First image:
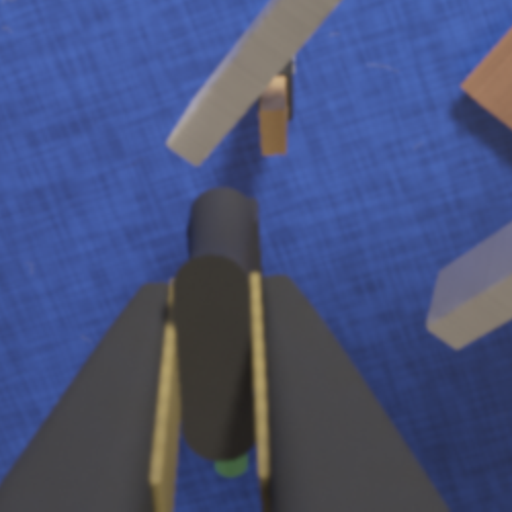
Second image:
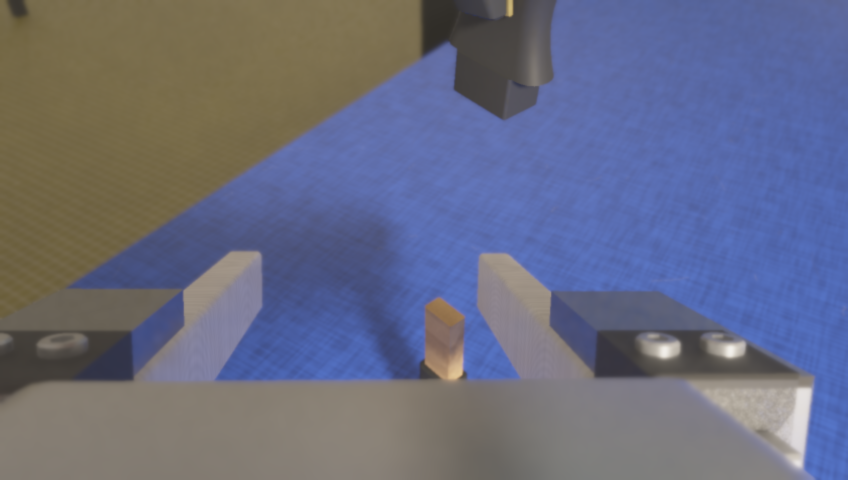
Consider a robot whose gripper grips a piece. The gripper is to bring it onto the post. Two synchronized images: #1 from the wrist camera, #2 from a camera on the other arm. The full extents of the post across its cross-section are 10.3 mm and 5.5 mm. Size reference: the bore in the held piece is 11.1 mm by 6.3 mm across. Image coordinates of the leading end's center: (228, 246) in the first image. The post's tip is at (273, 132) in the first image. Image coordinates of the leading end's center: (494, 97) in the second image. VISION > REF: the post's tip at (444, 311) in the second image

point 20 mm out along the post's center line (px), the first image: (271, 172)
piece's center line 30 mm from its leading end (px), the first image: (216, 357)
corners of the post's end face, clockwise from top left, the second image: (423, 306), (439, 296), (466, 317), (450, 327)
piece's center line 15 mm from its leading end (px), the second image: (503, 26)
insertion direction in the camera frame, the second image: [0.00, 0.79, 0.62]
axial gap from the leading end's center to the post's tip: 62 mm
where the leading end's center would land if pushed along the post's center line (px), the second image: (478, 318)
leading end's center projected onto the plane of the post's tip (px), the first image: (248, 99)

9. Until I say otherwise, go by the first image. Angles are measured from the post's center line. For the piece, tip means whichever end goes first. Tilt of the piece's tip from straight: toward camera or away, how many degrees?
Away, 6°

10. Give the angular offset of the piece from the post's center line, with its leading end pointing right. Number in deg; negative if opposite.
-1

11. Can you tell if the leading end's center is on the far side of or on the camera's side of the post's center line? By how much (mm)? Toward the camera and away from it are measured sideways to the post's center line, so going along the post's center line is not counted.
camera's side, 7 mm

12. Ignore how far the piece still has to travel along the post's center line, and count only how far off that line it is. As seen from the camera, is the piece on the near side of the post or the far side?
near

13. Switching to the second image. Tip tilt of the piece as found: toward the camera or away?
As found, the tip is tilted 5° away from the camera.

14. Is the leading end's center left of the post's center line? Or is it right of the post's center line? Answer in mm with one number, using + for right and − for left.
9
